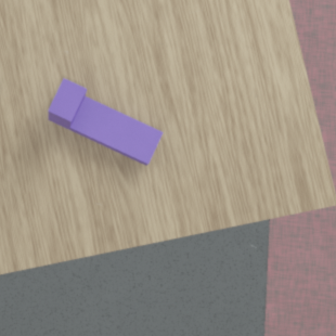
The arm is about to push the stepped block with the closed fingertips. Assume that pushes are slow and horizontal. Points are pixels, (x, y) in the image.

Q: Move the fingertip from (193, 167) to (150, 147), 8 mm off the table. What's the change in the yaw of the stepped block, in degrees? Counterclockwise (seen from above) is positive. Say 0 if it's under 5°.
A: 0
